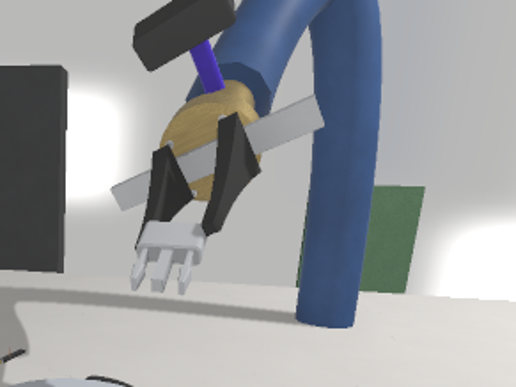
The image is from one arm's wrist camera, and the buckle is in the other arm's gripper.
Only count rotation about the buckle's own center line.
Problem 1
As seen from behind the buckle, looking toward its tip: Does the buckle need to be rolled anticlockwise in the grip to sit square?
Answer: no

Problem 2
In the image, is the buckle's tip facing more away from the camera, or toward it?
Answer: toward
